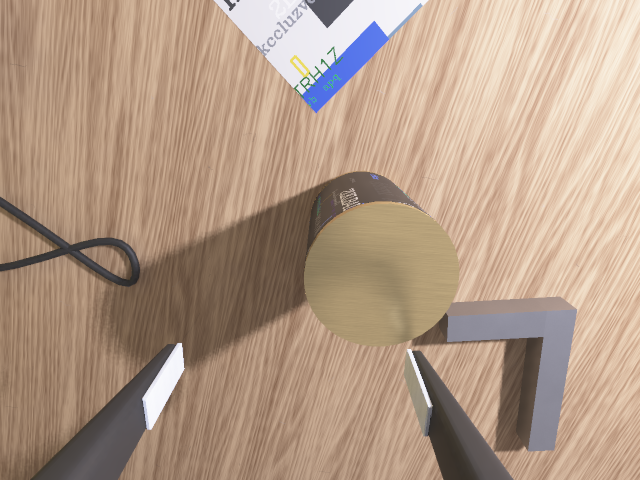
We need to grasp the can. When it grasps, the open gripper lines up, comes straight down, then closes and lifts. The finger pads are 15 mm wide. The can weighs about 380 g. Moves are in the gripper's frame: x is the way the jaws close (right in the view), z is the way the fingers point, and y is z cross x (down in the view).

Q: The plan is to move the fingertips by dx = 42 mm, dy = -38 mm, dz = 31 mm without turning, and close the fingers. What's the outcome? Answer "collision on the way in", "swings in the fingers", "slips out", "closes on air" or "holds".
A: holds

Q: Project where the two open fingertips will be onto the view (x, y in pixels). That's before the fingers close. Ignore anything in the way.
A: (275, 262) and (476, 267)

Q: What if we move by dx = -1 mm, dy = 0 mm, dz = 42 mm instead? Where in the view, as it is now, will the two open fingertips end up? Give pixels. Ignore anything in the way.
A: (206, 312) and (388, 317)

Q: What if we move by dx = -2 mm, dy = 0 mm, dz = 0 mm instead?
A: (179, 355) and (400, 361)

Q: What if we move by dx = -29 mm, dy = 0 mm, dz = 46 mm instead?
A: (162, 308) and (341, 313)

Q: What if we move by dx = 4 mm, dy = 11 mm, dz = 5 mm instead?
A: (195, 369) and (407, 374)
